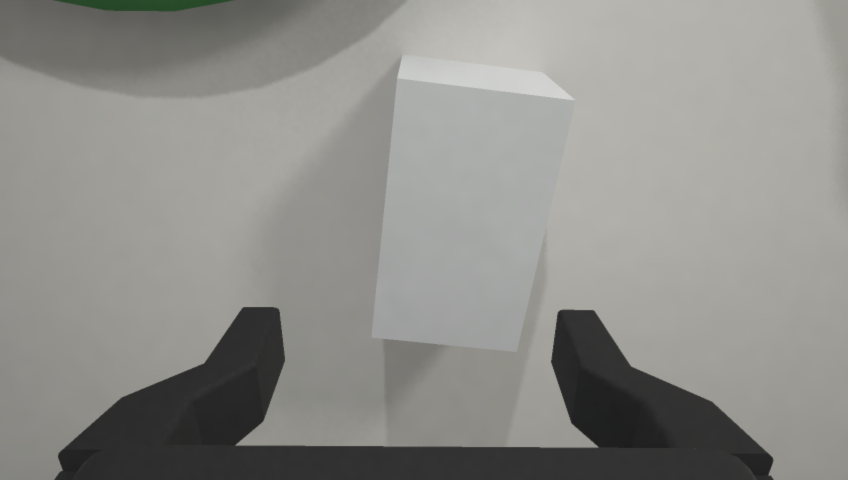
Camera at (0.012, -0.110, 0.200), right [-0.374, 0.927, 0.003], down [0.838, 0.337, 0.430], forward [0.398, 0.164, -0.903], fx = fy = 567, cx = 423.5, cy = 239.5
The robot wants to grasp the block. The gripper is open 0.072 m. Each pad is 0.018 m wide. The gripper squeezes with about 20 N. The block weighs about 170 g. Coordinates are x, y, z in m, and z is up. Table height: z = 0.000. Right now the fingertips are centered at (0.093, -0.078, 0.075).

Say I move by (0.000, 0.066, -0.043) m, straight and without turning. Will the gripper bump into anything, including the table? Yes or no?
Yes
